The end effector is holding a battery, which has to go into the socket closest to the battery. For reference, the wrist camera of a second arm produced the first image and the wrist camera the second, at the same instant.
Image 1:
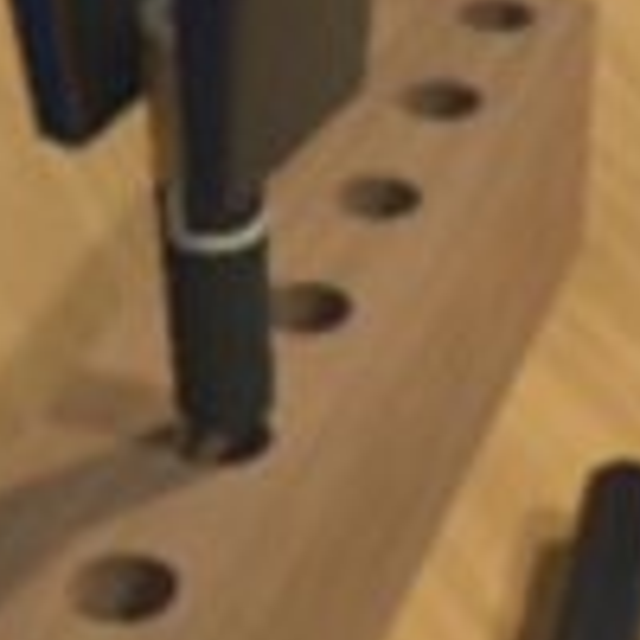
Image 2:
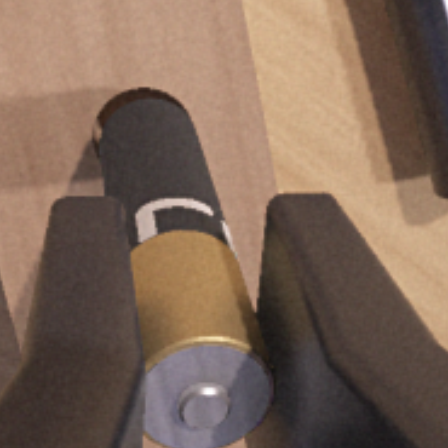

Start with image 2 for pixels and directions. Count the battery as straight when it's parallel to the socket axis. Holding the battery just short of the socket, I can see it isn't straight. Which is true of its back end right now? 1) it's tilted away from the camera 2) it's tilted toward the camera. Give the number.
1
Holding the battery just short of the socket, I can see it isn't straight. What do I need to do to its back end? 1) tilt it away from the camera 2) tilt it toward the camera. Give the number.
2
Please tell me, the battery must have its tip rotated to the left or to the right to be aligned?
To the right.
